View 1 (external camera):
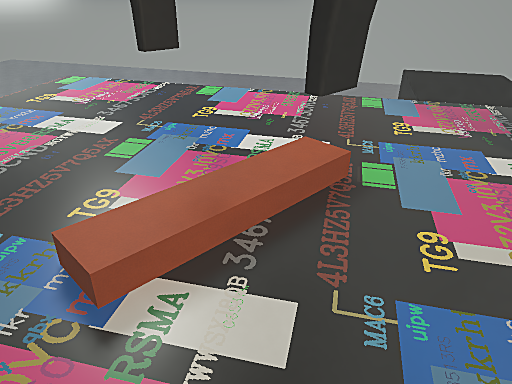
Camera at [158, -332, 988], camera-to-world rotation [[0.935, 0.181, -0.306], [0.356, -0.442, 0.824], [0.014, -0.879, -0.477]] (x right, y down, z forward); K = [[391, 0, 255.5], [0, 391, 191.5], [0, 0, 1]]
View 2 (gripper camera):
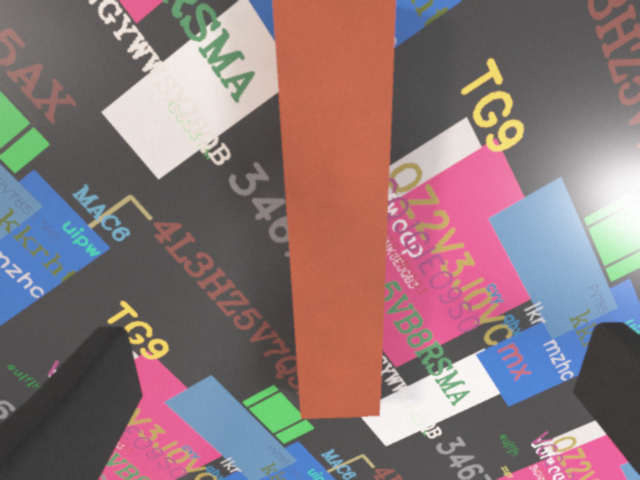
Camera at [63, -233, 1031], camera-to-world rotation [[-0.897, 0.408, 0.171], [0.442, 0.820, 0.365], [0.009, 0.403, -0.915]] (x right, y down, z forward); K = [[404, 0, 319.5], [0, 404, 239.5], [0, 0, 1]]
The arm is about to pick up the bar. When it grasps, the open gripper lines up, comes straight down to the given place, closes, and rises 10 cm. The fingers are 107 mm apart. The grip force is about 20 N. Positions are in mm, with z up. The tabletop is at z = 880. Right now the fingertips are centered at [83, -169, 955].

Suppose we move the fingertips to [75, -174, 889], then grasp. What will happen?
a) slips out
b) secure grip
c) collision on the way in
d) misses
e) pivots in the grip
b

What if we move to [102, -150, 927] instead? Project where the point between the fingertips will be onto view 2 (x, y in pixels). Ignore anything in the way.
[320, 366]
